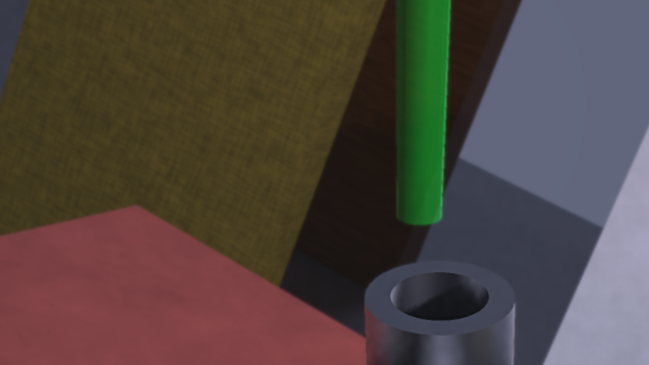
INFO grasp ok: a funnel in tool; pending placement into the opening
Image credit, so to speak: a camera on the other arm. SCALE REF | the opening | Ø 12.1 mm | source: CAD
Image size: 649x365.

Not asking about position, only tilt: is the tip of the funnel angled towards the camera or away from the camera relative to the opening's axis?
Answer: Towards
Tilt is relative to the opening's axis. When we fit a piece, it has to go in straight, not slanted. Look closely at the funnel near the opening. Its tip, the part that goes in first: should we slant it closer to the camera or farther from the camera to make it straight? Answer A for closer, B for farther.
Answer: B
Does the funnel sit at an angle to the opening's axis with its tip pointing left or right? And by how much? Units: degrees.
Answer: 2 deg left
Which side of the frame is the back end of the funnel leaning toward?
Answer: Right
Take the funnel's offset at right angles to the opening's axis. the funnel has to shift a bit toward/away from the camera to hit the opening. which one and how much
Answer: away, 2.8 mm
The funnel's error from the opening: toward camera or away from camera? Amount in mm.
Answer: Toward camera, 2.8 mm.
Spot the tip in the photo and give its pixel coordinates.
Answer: (419, 216)
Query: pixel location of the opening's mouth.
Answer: (439, 295)
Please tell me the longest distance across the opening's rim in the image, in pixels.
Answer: 98
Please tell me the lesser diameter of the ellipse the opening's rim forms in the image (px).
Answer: 48
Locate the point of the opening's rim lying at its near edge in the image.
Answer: (440, 320)
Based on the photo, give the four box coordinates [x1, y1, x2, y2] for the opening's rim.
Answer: [391, 272, 488, 320]
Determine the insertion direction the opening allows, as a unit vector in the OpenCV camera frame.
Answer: [0.01, 0.95, 0.31]
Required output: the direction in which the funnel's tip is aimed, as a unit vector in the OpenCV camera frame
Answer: [-0.02, 0.97, 0.26]
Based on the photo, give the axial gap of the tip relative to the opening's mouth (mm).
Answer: 11.8
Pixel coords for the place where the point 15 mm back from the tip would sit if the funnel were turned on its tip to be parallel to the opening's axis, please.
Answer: (418, 93)
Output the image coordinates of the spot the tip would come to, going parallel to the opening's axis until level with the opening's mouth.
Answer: (419, 306)
